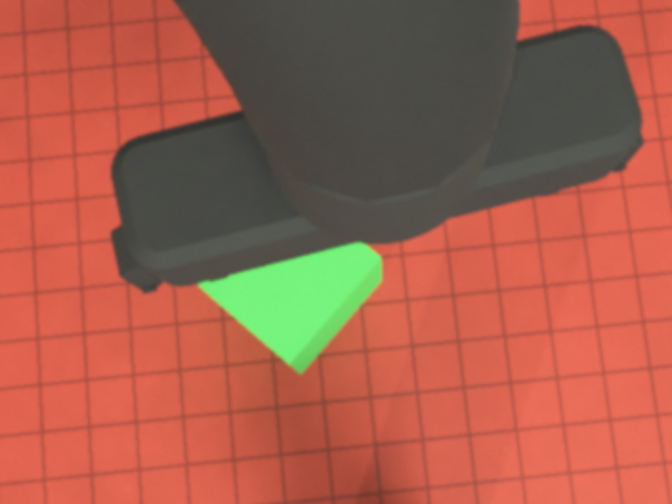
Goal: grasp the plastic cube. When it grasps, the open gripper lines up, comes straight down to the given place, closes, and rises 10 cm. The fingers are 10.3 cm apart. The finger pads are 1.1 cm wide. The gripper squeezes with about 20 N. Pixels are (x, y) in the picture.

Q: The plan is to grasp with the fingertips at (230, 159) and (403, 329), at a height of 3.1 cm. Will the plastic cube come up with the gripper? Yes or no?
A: Yes
